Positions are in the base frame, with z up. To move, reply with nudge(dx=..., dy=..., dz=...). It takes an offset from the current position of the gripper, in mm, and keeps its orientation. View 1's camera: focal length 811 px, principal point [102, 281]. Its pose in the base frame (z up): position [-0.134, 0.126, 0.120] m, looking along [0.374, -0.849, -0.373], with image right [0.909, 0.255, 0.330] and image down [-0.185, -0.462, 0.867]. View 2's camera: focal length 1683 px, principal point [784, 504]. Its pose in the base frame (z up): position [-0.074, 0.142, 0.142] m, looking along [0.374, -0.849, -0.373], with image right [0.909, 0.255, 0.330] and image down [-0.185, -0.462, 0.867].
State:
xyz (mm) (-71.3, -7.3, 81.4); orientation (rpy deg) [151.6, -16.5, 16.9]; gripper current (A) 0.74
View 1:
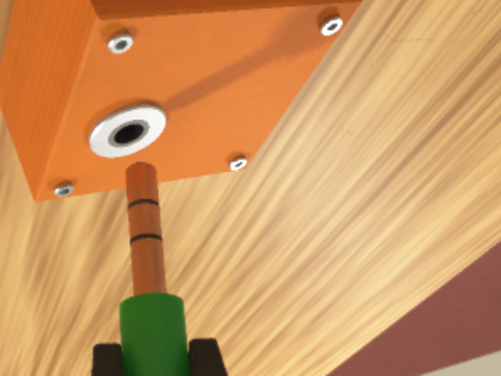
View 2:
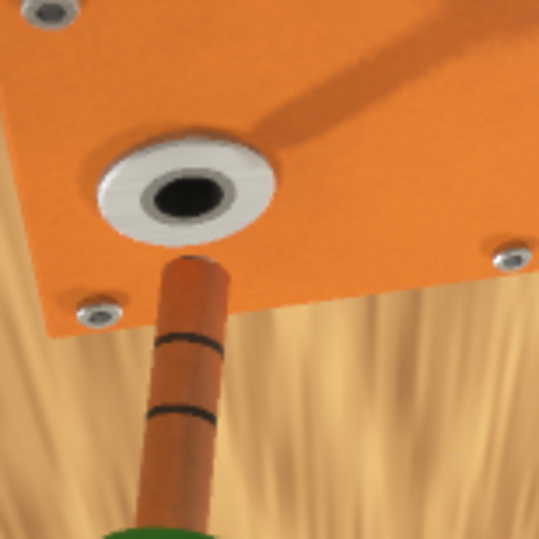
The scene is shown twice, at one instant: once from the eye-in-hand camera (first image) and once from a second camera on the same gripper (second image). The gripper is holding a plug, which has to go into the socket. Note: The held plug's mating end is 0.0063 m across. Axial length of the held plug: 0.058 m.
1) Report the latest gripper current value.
0.74 A
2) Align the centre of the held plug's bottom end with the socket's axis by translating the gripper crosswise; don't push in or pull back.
nudge(dx=0.9, dy=-0.5, dz=0.0)
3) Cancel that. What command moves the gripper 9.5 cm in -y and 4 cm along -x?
nudge(dx=-40.0, dy=-95.0, dz=0.0)
